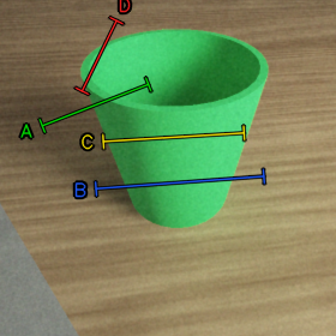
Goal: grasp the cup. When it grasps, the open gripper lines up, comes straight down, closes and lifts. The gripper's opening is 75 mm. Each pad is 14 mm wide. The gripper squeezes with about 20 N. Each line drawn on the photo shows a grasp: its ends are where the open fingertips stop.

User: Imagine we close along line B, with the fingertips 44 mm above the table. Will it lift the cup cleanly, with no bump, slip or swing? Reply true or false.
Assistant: false
